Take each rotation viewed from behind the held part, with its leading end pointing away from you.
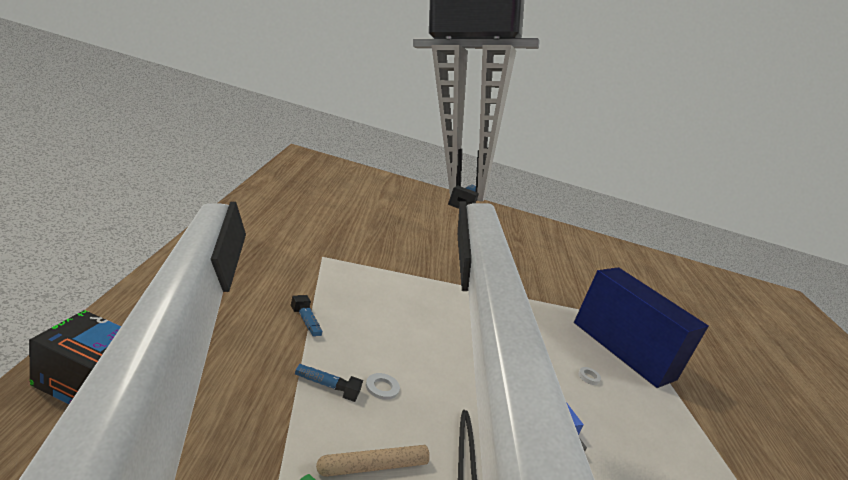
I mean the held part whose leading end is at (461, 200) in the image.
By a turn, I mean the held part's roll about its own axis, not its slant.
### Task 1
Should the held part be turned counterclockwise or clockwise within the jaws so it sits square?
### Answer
clockwise
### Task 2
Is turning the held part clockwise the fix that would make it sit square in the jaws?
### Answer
yes
